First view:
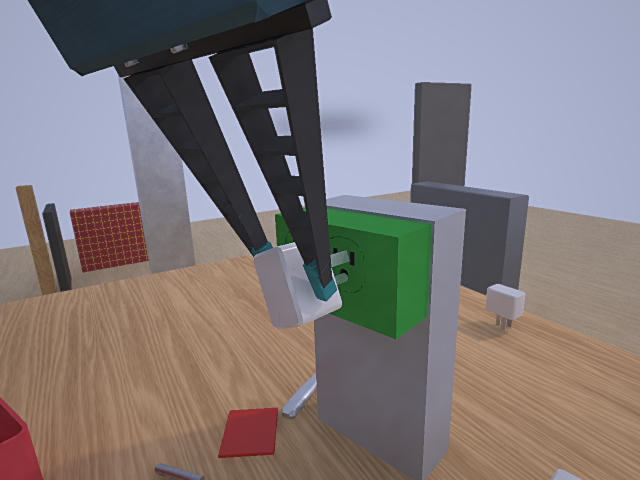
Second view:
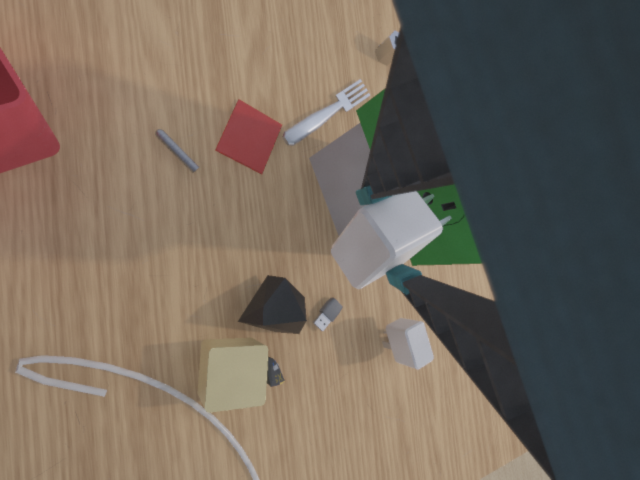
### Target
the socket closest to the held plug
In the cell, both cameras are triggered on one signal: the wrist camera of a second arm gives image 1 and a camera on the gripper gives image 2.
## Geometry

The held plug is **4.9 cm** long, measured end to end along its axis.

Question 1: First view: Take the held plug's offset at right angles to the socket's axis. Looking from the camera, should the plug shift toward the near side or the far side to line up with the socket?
Far side
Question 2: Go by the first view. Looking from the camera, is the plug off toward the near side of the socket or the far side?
Near side
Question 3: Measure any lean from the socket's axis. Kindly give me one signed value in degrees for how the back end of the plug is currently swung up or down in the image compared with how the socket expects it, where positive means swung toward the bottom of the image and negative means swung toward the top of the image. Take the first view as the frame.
-3°
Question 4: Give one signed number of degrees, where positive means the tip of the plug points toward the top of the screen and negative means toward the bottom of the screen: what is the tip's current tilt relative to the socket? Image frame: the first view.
-3
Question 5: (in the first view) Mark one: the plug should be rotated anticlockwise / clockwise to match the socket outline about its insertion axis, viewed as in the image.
clockwise
